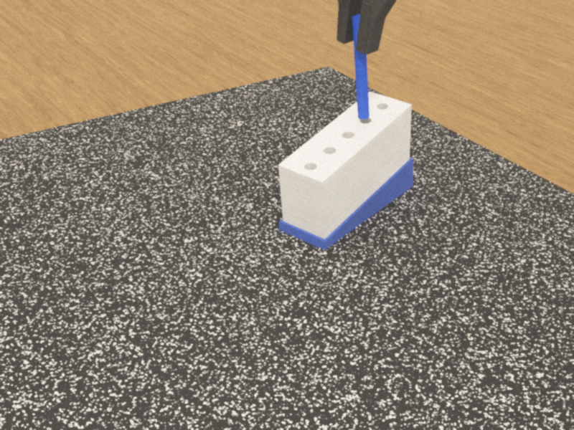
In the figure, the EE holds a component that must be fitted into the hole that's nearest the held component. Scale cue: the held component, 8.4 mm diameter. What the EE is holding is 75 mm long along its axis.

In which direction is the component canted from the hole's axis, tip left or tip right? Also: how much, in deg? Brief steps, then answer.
Tip at [363, 116]
50 mm back along its center line: [360, 51]
If it were straight, that would be at [363, 53]
The difference has a component of 3.2 px left
At about 1.48 px/mm, that's 3.2 / 1.48 = 2.2 mm
Its rear end leans asin(2.2 / 50) = 3° that way, so its tip points right
Answer: right, 3°

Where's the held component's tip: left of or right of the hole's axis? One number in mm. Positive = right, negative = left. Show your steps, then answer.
Tip at [363, 116], hole at [365, 120]
Gap along the axis ≈ 3.8 mm
Pushed straight in, it lands at [363, 121]
Its miss has a component of 1.9 px left
Scale that way ≈ 1.4 px/mm
Offset = 1.9 / 1.4 = 1.4 mm
Answer: -1.4

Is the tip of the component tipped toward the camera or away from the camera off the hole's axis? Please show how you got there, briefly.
If it were straight, the component would be seen about 58° from end-on
It's seen about 61° from end-on
Its rear end leans 61 - 58 = 3° away from the camera, so its tip points toward the camera
Answer: toward
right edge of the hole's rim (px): [371, 120]
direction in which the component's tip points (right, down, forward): [0.11, 0.81, 0.58]
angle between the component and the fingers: 10°
